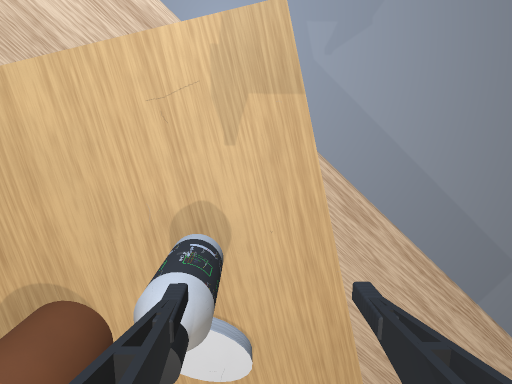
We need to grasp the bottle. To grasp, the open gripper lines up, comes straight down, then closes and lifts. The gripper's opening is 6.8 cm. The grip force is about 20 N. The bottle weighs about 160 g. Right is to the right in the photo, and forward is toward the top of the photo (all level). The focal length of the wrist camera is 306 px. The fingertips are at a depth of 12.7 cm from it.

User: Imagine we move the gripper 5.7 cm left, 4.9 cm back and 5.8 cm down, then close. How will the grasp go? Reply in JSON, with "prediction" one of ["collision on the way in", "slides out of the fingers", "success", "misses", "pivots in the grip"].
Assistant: {"prediction": "success"}
